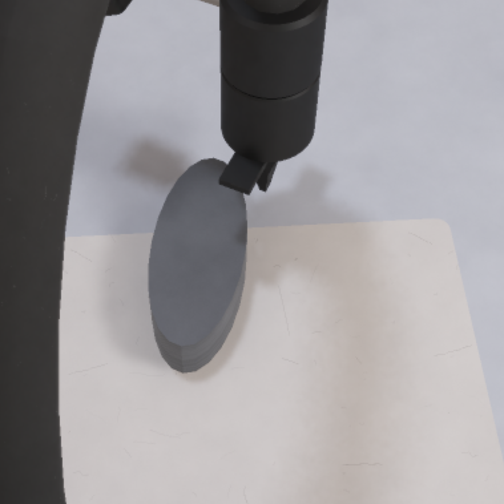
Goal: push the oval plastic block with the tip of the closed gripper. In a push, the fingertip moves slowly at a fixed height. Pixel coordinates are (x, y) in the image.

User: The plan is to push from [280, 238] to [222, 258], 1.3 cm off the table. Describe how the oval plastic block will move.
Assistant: It slides along with almost no turn.

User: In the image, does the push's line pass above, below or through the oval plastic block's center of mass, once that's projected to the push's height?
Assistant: Through it

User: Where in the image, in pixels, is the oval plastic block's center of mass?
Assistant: [199, 261]

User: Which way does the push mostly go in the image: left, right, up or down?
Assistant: left
